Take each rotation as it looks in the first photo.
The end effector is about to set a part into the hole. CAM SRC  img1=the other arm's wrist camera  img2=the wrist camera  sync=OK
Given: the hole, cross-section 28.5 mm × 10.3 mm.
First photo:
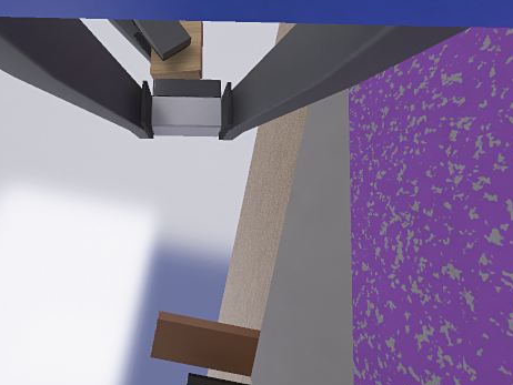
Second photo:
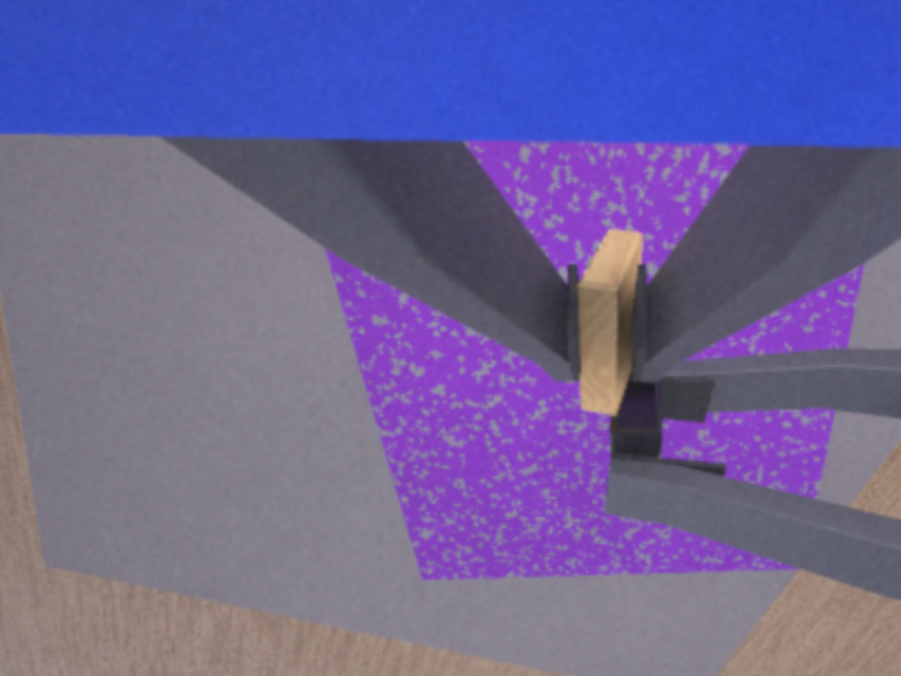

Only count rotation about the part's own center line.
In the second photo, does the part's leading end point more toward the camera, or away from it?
Away
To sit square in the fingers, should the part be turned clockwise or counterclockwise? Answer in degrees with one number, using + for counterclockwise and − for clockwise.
-14
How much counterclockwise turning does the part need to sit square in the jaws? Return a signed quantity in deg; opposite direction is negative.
-14
